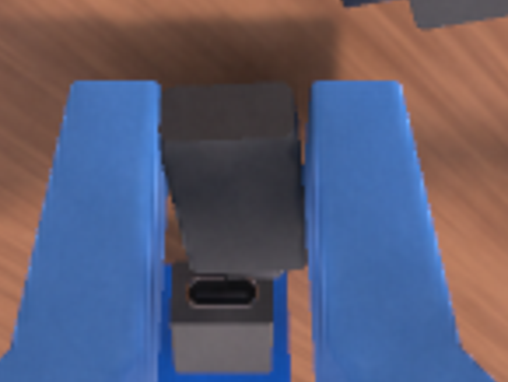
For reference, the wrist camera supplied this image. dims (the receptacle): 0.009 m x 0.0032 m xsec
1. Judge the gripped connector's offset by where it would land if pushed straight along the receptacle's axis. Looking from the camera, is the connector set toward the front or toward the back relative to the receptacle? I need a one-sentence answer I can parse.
It is set toward the back.
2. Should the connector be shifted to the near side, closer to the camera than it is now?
Yes
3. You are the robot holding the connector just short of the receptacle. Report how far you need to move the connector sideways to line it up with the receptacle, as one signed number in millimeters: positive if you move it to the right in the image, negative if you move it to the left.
-4.0 mm
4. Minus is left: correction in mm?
-4.0 mm
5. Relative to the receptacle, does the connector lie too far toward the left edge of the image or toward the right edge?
It lies too far toward the right edge.
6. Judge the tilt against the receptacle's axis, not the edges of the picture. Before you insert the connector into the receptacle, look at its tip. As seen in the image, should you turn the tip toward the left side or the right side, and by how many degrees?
The left side, 4 degrees
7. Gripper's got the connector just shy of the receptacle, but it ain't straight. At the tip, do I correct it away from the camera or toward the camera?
Toward
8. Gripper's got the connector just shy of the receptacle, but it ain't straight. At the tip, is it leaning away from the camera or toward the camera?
Away
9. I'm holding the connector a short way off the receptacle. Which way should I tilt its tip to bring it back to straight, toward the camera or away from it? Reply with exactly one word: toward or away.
toward
